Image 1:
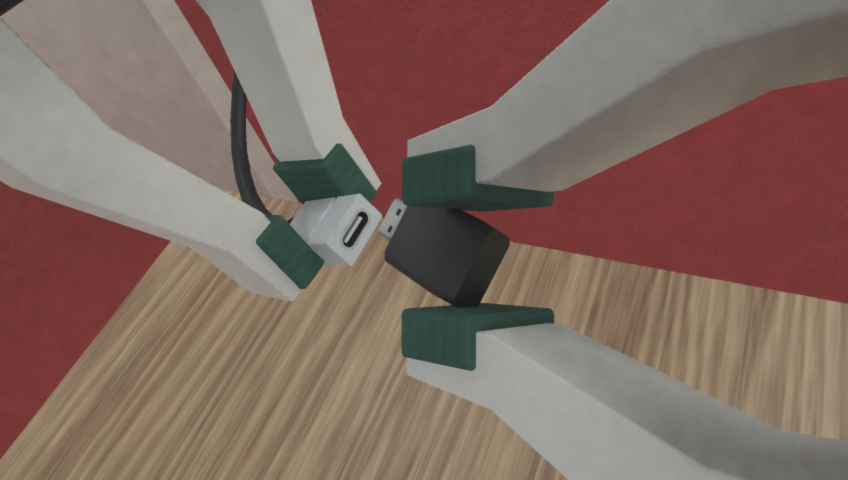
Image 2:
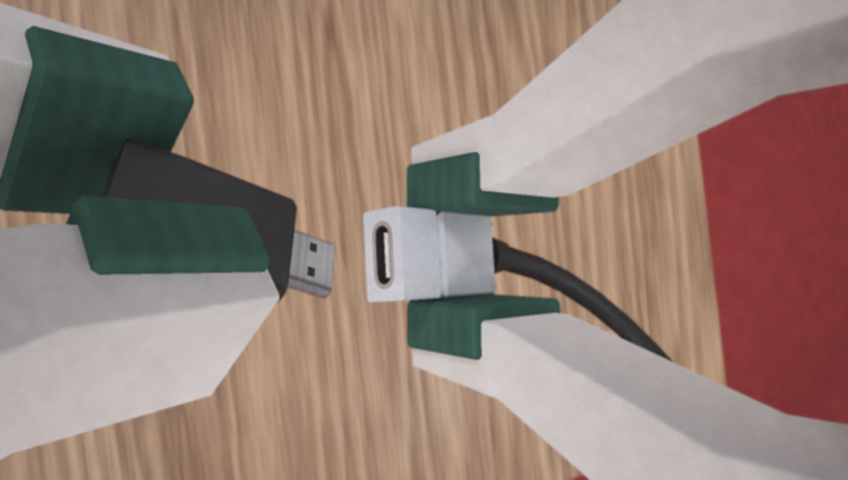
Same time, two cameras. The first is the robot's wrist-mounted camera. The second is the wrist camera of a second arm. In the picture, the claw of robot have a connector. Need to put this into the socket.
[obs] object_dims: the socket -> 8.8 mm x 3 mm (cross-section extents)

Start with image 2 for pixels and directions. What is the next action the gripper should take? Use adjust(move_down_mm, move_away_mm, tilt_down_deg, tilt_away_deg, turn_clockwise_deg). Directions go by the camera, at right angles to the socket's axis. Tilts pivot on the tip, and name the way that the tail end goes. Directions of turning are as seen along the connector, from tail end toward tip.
adjust(-2.2, 0.6, 17, -13, 19)

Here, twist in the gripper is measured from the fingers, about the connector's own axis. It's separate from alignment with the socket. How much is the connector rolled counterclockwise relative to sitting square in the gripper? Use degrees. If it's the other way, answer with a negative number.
-17
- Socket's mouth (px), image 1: (355, 229)
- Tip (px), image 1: (389, 217)
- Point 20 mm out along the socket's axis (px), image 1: (417, 225)
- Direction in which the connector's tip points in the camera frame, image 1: [-0.58, -0.35, 0.73]
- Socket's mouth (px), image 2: (383, 254)
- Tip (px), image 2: (329, 270)
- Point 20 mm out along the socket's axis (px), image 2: (264, 253)
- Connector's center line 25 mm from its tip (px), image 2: (132, 205)
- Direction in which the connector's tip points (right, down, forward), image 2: [0.78, 0.32, 0.53]
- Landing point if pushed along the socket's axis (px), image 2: (385, 269)
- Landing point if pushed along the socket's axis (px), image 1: (359, 219)

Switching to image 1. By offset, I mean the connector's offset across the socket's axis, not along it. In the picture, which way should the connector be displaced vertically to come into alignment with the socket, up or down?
Down

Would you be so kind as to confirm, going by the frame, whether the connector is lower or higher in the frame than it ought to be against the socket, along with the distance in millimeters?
Higher, 1.9 mm

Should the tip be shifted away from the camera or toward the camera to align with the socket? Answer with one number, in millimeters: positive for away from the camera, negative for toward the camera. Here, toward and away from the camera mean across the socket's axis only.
-1.2

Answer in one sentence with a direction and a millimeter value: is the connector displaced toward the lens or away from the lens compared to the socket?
It is displaced 1.2 mm away from the lens.

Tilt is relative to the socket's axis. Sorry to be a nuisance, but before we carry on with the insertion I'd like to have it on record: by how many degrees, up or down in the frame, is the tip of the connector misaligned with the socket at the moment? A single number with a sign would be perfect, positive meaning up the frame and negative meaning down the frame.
+21°

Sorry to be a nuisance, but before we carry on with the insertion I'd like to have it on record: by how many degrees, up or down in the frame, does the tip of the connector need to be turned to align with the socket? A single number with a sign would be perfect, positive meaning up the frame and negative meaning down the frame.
-21°
